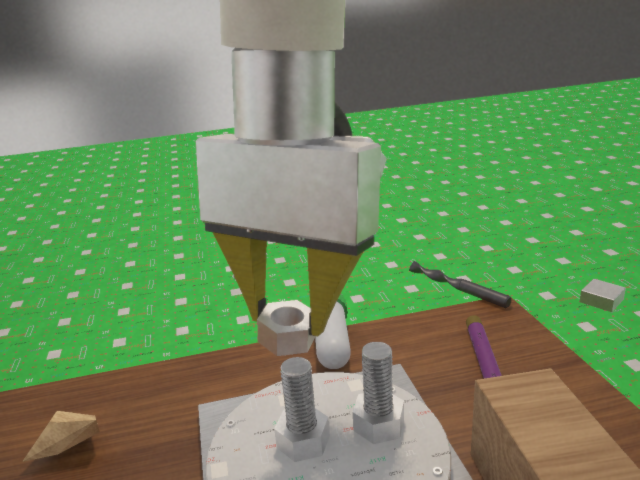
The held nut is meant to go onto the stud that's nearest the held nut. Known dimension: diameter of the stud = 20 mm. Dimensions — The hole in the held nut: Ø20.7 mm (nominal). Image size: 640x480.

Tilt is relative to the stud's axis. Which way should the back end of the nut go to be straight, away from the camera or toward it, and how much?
Away from the camera, 4 degrees.
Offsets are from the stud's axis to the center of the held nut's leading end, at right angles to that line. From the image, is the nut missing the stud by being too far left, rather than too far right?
Yes
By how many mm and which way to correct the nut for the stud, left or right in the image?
3.4 mm right
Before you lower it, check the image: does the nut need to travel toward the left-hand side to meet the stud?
No
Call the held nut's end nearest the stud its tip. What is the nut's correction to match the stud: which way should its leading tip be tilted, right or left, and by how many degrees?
Right, 5 degrees
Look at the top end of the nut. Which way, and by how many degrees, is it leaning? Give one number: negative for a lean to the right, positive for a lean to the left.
-5°
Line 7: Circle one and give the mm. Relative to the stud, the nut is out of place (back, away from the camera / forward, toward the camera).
Back, away from the camera, 2.6 mm
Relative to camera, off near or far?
Far
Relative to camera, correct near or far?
Near
